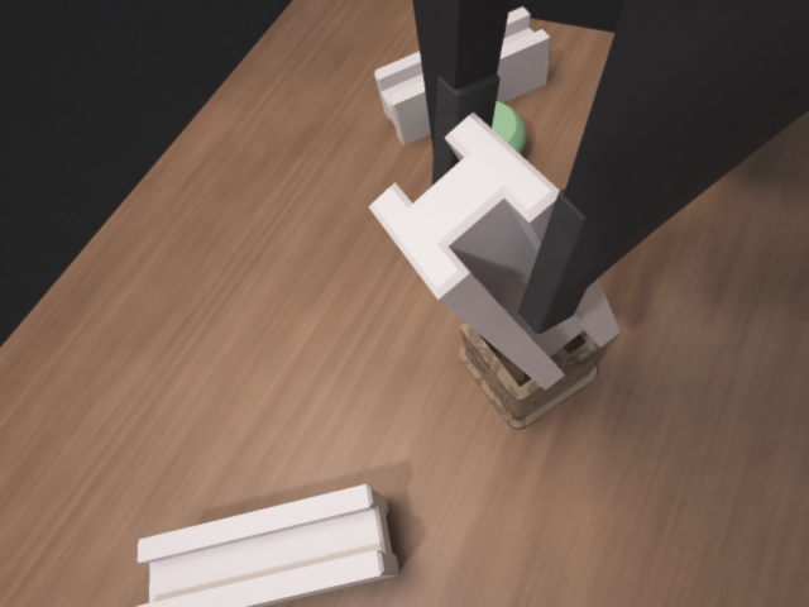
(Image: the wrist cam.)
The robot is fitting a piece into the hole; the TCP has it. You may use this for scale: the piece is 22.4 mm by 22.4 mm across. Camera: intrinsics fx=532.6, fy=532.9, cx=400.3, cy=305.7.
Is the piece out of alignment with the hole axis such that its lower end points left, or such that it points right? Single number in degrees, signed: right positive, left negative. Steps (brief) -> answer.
Lower end at (554, 329)
50 mm back along its center line: (491, 247)
If it were straight, that would be at (574, 211)
The difference has a component of 78.2 px left
At about 5.89 px/mm, that's 78.2 / 5.89 = 13.3 mm
Its rear end leans asin(13.3 / 50) = 15° that way, so its lower end points right
Answer: 15

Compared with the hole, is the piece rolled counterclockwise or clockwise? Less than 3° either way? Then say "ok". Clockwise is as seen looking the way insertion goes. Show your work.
Across its lower end, its midline runs from (522, 354) to (586, 303)
Matched to the hole, that would run from (522, 354) to (586, 303)
So it's rolled about 0°
Answer: ok

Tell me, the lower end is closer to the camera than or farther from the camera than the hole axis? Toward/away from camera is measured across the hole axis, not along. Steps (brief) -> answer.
Lower end at (554, 329), hole at (527, 333)
Gap along the axis ≈ 14.0 mm
Pushed straight in, it lands at (550, 349)
Its miss has a component of 13.7 px closer to the camera
Scale that way ≈ 3.29 px/mm
Offset = 13.7 / 3.29 = 4.2 mm
Answer: closer

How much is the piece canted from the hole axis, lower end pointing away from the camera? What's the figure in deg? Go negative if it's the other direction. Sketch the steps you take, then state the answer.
Lower end at (554, 329)
50 mm back along its center line: (491, 247)
If it were straight, that would be at (574, 211)
The difference has a component of 34.5 px closer to the camera
At about 4.81 px/mm, that's 34.5 / 4.81 = 7.2 mm
Its rear end leans asin(7.2 / 50) = 8° that way, so its lower end points farther from the camera
Answer: 8
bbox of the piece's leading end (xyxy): [504, 279, 608, 381]
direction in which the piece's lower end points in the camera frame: [0.46, 0.33, 0.83]
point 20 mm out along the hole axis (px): (530, 301)
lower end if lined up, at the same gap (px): (529, 311)
